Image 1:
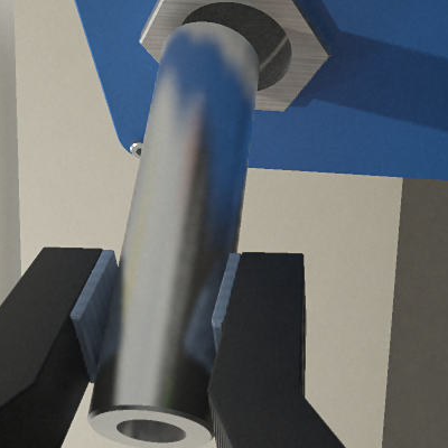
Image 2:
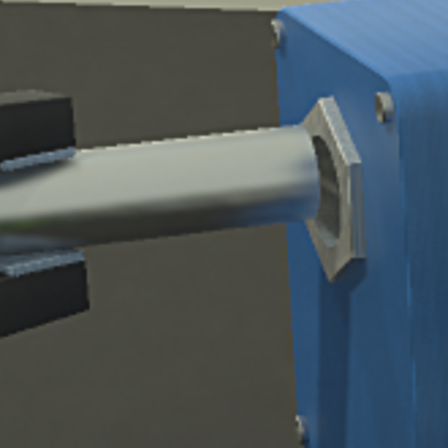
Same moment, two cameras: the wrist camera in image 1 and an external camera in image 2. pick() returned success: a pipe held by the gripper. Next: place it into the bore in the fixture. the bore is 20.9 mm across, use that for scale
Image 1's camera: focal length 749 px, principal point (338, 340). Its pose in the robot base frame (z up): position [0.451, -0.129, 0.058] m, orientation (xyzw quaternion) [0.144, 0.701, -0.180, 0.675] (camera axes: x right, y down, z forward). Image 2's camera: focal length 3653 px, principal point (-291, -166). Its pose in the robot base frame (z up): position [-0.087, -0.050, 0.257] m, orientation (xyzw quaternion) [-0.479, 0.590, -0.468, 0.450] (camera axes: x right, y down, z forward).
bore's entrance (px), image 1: (235, 50)
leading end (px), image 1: (211, 61)
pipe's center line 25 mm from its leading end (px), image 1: (193, 170)
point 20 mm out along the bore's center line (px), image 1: (223, 133)
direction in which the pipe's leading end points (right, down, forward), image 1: [0.04, -0.89, 0.45]
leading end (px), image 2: (305, 172)
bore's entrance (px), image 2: (323, 191)
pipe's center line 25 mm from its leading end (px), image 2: (174, 187)
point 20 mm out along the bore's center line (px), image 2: (219, 203)
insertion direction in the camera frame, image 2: [0.99, -0.10, 0.12]
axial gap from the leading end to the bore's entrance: 3.3 mm
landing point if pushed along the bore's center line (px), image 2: (322, 170)
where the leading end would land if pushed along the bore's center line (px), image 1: (213, 48)

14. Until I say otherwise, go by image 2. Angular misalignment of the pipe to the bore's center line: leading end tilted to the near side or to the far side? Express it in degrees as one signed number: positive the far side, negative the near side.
0

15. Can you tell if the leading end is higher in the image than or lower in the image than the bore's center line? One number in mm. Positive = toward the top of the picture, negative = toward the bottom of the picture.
3.9

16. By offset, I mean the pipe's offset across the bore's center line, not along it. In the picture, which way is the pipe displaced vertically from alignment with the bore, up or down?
Up
